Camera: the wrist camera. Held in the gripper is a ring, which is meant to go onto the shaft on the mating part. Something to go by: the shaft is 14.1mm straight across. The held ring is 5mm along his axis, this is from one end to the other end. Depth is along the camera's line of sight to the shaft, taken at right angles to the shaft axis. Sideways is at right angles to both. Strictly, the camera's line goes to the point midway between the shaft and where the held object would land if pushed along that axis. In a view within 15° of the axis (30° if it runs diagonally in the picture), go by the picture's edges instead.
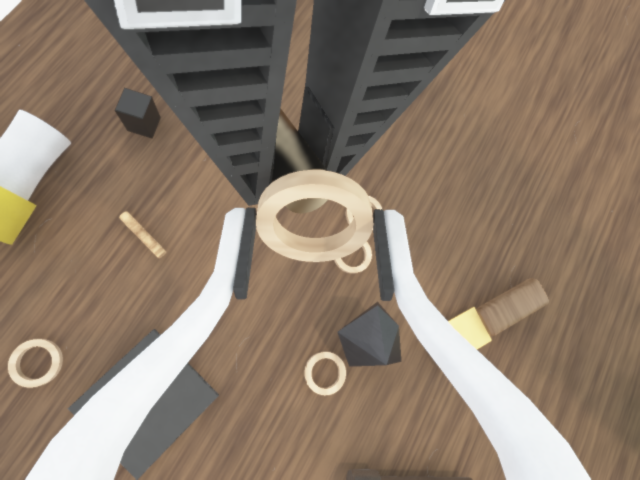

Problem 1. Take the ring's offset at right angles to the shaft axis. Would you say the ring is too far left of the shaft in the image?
Yes

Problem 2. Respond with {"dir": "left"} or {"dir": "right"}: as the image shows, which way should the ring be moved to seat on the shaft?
{"dir": "right"}

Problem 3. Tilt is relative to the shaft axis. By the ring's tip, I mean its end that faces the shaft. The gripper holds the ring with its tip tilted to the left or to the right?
The tip is tilted to the right.

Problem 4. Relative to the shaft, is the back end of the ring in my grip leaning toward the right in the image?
No

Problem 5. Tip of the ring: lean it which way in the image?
Left
